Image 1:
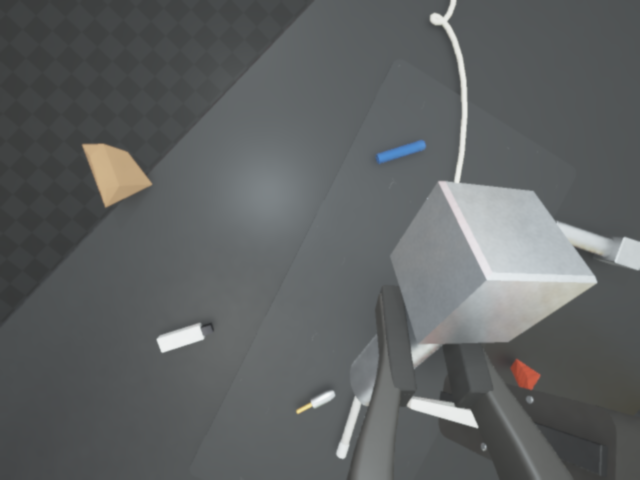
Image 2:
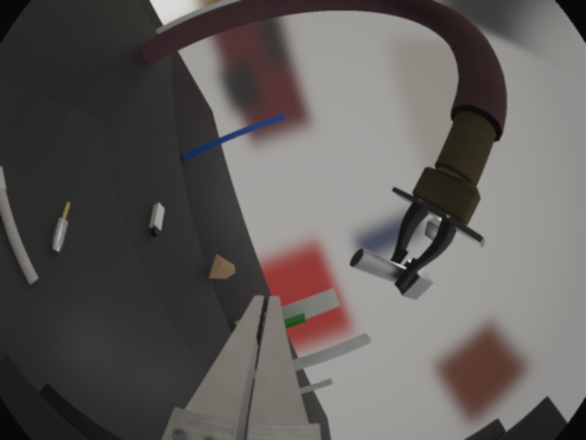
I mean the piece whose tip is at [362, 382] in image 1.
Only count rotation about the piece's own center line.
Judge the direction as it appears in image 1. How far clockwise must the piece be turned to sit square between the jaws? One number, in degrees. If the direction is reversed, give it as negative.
9

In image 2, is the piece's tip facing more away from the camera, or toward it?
toward

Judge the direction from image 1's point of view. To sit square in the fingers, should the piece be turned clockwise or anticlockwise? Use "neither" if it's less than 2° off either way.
clockwise

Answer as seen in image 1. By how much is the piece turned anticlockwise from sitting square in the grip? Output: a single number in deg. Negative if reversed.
9

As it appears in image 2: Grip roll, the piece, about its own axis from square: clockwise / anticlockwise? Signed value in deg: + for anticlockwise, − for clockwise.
-9
